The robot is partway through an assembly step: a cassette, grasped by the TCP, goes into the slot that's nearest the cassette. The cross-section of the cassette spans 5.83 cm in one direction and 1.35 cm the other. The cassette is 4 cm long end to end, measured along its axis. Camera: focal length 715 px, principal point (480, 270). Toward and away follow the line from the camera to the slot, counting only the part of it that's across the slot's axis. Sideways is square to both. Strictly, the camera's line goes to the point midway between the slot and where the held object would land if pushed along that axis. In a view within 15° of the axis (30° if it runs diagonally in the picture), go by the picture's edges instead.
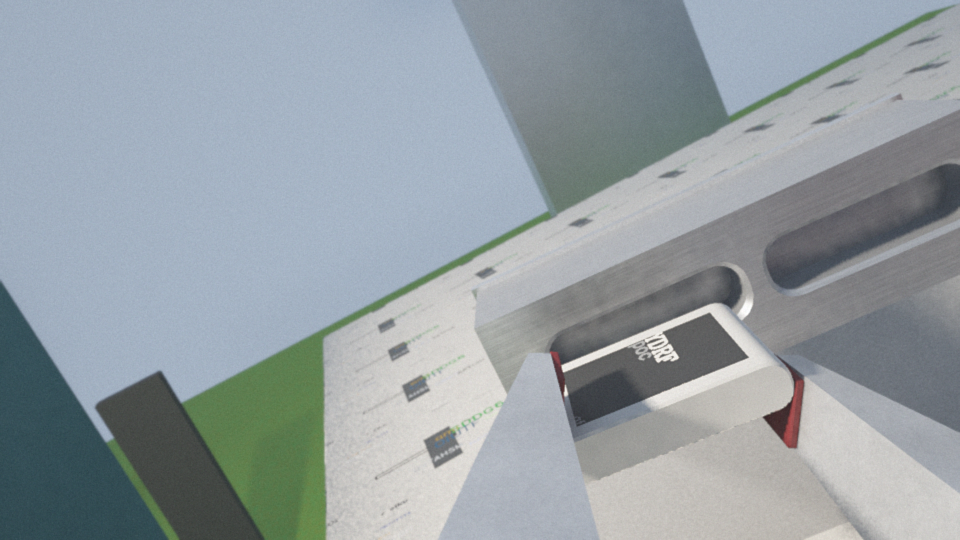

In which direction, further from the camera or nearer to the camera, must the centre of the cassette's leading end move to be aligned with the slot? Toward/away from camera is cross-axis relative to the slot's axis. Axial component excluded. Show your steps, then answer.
Leading end at (639, 355), slot at (647, 327)
Gap along the axis ≈ 8.5 mm
Pushed straight in, it lands at (633, 345)
Its miss has a component of 8.7 px further from the camera
Scale that way ≈ 3.12 px/mm
Offset = 8.7 / 3.12 = 2.8 mm
Answer: Nearer

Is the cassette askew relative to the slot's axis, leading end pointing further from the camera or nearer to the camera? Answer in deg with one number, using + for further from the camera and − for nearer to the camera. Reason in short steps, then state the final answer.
If it were straight, the cassette would be seen about 23° from end-on
It's seen about 28° from end-on
Its back end leans 28 - 23 = 5° further from the camera, so its leading end points nearer to the camera
Answer: -5

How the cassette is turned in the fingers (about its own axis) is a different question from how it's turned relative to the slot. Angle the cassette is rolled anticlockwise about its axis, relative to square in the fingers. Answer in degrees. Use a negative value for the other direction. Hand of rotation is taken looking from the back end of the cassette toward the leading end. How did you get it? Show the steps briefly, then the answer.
Across its leading end, its midline runs from (549, 391) to (731, 317)
Square in the fingers, that would run from (542, 355) to (735, 354)
So it's rolled about 24° anticlockwise
Answer: 24

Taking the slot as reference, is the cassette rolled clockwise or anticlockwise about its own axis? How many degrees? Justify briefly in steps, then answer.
Across its leading end, its midline runs from (549, 391) to (731, 317)
Matched to the slot, that would run from (550, 393) to (730, 315)
So it's rolled about 1° clockwise
Answer: Clockwise, 1 degree

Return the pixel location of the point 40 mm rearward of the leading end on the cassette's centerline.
(676, 425)

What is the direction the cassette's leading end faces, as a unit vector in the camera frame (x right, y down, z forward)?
[-0.01, -0.31, 0.95]

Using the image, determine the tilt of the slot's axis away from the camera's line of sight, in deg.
22 degrees

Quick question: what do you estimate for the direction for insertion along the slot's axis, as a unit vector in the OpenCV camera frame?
[0.02, -0.23, 0.97]

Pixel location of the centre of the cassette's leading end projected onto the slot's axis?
(653, 336)
